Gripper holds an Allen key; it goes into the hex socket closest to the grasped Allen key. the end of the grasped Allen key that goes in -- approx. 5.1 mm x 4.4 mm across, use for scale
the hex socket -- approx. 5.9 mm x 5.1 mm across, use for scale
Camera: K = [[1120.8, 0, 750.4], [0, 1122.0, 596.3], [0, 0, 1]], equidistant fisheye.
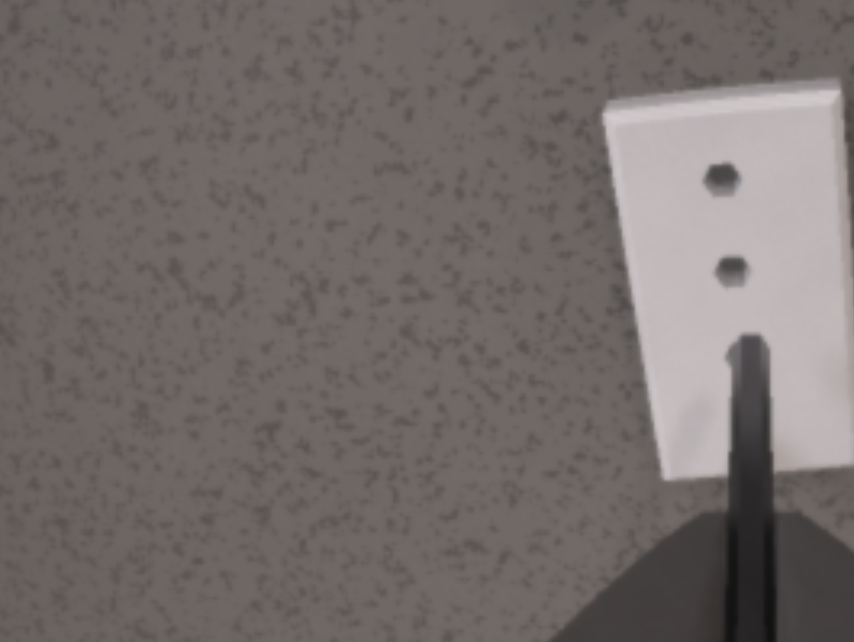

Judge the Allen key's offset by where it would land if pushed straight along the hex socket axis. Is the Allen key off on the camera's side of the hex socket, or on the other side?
the other side
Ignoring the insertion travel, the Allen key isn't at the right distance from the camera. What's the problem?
It's too far from the camera.
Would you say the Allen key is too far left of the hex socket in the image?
No
